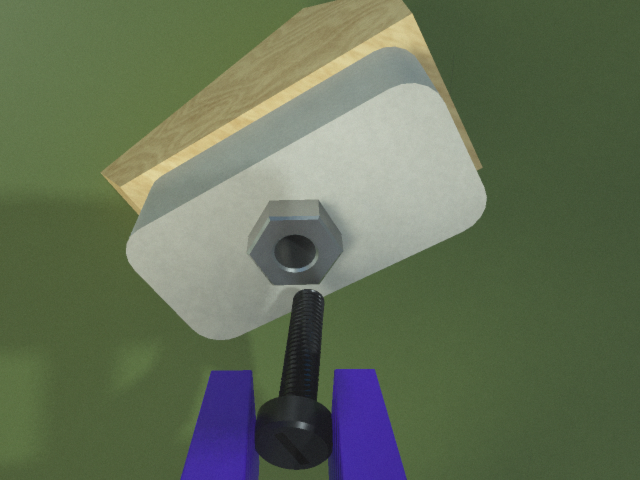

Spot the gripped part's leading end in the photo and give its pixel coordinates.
[308, 300]
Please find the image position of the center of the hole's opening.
[295, 253]
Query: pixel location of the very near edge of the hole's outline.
[294, 236]
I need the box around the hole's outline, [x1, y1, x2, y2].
[274, 236, 315, 270]
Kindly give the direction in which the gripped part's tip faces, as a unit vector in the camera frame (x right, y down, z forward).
[0.07, -0.59, 0.80]
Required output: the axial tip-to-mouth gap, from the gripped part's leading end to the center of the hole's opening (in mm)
2 mm
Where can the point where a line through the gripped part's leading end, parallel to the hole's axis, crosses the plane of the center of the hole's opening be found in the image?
[308, 290]
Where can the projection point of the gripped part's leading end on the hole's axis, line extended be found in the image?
[295, 263]
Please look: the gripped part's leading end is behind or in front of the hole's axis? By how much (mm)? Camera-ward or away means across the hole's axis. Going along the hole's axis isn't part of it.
behind, 7 mm
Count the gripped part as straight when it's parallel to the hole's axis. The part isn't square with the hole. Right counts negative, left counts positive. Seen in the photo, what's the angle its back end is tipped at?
6°
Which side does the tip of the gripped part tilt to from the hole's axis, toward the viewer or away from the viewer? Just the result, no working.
toward
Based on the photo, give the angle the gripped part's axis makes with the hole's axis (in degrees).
6°
